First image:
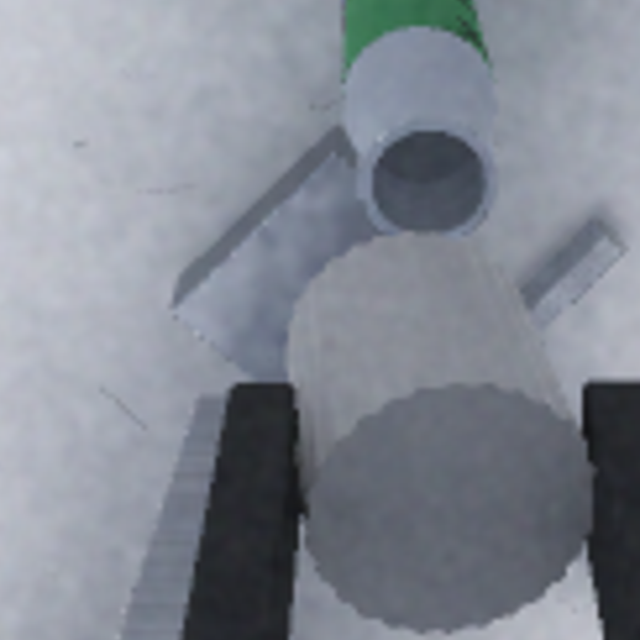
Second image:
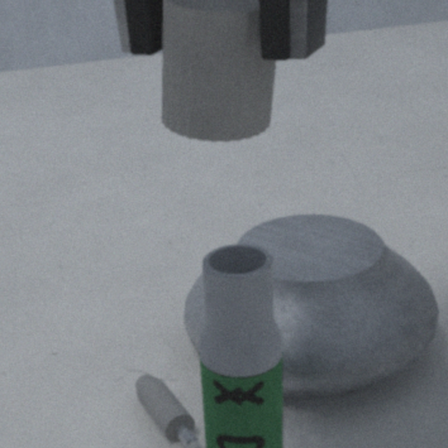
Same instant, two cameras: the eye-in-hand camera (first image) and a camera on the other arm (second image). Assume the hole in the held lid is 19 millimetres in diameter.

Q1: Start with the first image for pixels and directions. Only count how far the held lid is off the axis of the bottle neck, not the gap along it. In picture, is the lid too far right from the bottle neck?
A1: No
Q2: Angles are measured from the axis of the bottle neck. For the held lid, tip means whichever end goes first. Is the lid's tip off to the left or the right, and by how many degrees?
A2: The left, 6°
